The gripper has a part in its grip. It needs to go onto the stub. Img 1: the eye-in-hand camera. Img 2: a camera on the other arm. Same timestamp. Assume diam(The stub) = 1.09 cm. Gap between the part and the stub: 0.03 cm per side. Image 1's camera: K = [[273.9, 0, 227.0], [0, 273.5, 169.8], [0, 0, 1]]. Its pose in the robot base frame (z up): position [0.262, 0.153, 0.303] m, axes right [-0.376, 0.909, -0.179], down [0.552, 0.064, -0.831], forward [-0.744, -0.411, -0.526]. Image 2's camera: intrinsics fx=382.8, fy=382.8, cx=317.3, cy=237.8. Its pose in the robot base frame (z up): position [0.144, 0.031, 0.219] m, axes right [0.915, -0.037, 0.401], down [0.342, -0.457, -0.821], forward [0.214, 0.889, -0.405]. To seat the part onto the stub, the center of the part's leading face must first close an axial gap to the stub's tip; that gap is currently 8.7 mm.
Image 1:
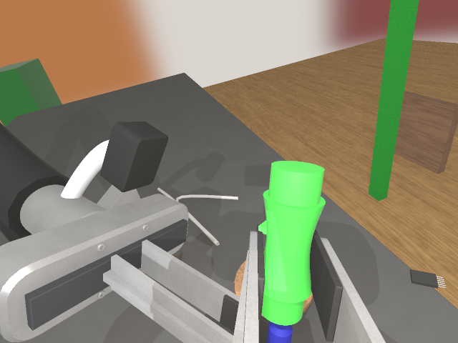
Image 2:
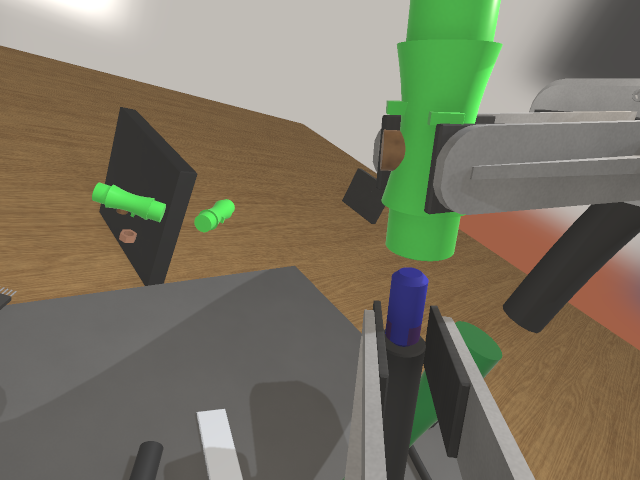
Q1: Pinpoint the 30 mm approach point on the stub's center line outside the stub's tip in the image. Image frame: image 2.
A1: (424,174)

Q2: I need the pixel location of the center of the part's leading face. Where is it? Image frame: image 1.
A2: (280,308)

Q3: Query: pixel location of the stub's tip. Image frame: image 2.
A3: (410,272)

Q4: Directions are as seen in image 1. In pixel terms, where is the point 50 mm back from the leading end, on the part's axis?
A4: (292,203)

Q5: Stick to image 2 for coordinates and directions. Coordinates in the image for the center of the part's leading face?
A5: (419,247)

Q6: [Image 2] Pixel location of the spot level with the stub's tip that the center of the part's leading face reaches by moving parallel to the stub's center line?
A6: (415,273)

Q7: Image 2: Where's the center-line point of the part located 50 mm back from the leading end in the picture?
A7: (446,58)

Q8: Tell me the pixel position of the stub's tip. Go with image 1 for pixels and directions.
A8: (280,323)

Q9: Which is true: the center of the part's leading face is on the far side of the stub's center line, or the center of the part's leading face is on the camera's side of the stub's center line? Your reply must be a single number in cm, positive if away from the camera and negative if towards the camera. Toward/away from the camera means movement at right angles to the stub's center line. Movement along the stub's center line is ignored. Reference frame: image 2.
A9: -0.06

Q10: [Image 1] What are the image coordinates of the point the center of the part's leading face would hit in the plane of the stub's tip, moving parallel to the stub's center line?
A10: (278,324)
